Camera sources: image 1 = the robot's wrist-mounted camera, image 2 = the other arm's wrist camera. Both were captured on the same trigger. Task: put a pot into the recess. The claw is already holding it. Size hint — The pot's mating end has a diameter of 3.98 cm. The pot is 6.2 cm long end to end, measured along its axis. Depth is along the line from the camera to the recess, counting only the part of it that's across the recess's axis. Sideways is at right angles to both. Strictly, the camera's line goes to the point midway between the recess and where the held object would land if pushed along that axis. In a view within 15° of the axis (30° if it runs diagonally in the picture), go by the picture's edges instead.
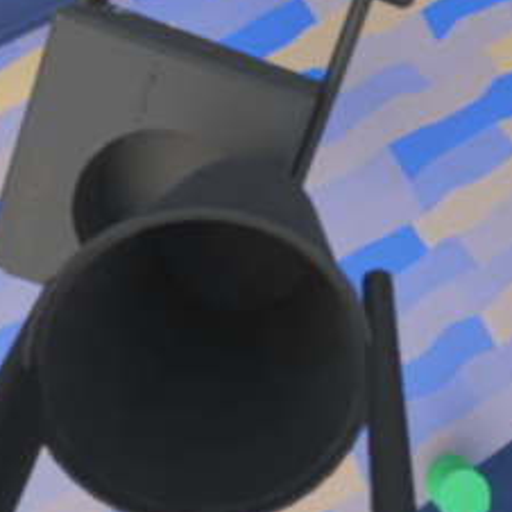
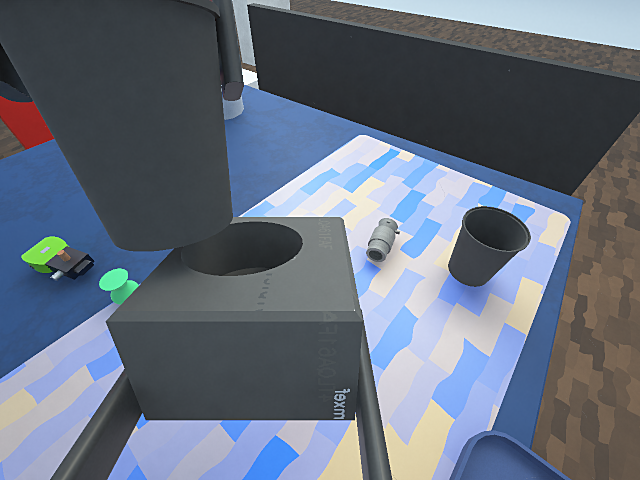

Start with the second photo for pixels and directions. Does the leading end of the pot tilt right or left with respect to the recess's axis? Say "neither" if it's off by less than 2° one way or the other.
Right

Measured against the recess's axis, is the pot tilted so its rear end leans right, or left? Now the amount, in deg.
Left, 3°

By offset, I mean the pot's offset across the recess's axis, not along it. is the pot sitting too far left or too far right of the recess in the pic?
too far left

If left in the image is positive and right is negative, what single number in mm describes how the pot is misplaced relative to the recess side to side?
+22 mm
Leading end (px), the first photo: (240, 236)
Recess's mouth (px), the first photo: (160, 215)
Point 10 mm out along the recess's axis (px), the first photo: (149, 228)
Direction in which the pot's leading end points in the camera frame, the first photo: [-0.06, -0.16, 0.98]
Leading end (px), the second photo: (176, 224)
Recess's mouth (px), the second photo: (244, 244)
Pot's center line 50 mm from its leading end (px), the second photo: (128, 63)
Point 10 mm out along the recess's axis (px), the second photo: (241, 220)
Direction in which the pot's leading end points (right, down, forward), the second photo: [0.05, 0.89, 0.46]
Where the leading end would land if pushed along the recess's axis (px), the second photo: (182, 251)
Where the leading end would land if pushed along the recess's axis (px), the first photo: (246, 221)
